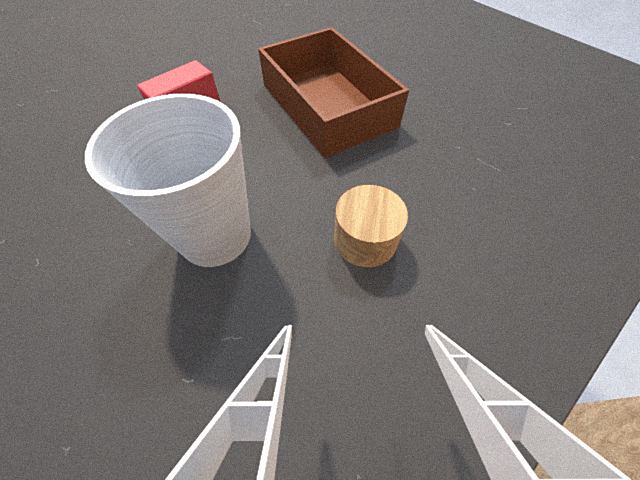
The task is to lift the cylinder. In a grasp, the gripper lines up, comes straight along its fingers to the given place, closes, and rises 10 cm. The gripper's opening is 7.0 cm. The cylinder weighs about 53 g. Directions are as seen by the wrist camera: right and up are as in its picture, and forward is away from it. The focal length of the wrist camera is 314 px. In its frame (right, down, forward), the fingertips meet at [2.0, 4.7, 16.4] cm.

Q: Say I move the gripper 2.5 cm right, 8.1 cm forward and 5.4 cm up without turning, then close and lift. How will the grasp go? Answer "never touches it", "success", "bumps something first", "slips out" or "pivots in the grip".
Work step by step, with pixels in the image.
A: Open fingertips: [332, 230] and [422, 230]
Their height above the table: 2.5 cm
Way in: clear.
The fingers overlap it by 2.3 cm from their tips.
Width at the pads: 5.2 cm
Once gripped, the pads press on it about 15° from head-on.
Weight: about 53 g
Center of mass: [368, 226]
The pads can hold that.
Answer: success

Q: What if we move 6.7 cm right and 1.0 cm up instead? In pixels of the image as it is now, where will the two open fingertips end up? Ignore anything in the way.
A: [418, 311] and [552, 311]

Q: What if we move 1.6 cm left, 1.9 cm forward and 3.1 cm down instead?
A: [267, 373] and [387, 373]

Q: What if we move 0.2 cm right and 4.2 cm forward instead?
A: [299, 311] and [406, 311]

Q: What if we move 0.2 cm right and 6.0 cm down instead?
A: [295, 445] and [429, 445]
